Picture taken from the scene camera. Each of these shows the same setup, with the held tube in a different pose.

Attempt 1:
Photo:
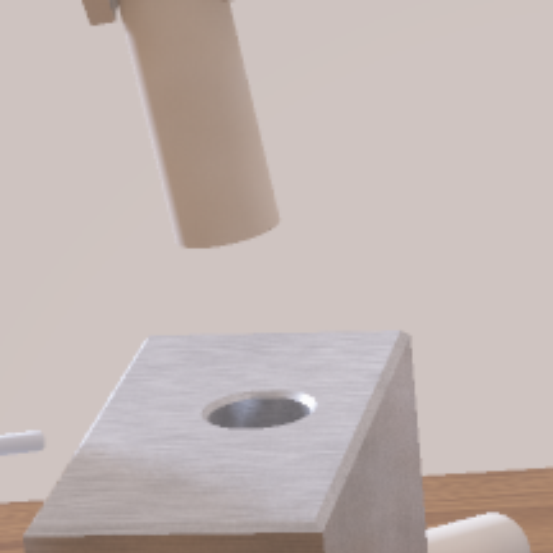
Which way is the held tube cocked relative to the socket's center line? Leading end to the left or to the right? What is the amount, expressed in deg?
right, 8°

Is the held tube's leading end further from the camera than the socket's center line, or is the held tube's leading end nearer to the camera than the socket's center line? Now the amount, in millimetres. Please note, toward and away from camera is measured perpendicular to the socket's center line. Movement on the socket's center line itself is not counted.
nearer, 20.4 mm

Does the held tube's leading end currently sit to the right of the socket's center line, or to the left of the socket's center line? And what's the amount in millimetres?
left, 2.1 mm
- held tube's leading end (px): (227, 230)
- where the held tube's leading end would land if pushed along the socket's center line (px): (249, 452)

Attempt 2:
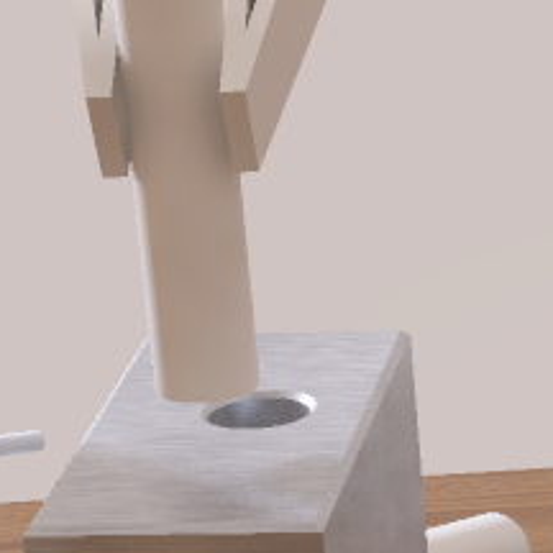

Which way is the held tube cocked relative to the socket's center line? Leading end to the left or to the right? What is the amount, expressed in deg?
0°

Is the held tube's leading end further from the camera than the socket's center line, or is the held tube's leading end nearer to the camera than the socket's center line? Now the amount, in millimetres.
nearer, 15.9 mm

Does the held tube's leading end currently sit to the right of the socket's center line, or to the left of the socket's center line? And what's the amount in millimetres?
left, 7.8 mm
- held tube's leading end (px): (208, 385)
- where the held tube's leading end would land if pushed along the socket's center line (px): (214, 446)

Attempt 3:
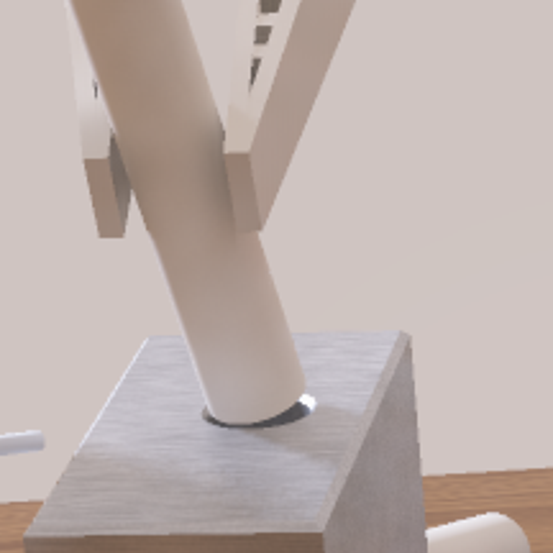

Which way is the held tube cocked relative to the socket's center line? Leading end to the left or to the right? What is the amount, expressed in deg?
right, 11°

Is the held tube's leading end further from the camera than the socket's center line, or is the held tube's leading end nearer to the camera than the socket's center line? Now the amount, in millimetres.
0.0 mm

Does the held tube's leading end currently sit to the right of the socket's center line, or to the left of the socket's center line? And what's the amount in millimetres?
0.0 mm
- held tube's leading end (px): (257, 394)
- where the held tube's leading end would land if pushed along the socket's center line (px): (258, 409)

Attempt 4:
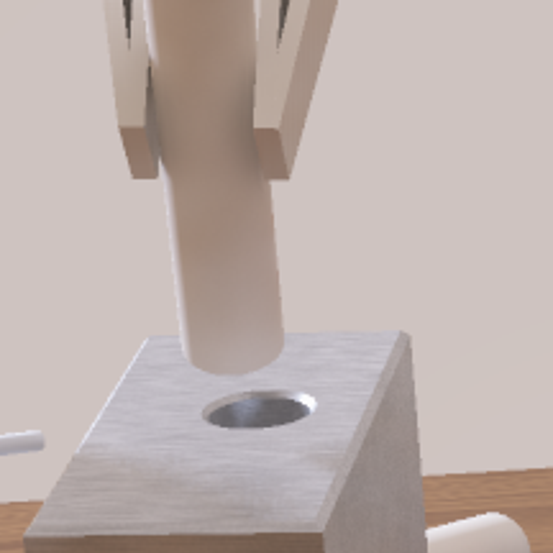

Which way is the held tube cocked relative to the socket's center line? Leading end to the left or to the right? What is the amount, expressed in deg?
0°

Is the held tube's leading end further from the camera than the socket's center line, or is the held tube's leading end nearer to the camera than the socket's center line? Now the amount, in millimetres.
nearer, 3.0 mm

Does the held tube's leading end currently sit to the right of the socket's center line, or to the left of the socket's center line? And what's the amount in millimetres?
left, 3.1 mm
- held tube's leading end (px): (233, 343)
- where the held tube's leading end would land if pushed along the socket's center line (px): (240, 417)

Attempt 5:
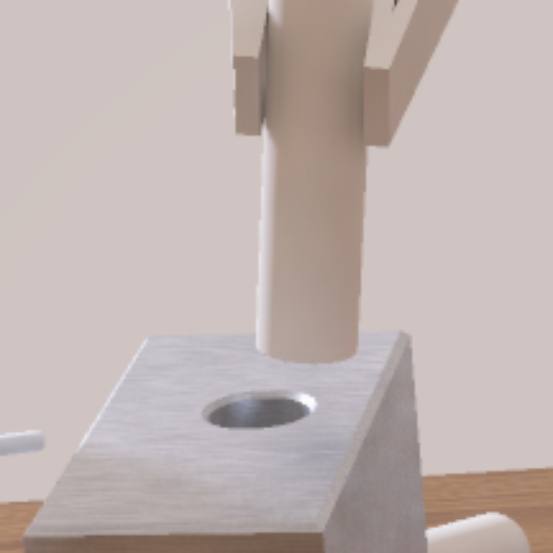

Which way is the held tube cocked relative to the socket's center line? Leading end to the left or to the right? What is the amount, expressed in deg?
left, 7°

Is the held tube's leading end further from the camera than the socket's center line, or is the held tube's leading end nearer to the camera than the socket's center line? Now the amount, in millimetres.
further, 1.9 mm

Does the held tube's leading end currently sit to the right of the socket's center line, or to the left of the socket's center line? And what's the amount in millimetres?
right, 8.8 mm
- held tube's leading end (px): (306, 347)
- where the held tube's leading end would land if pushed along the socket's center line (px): (311, 400)
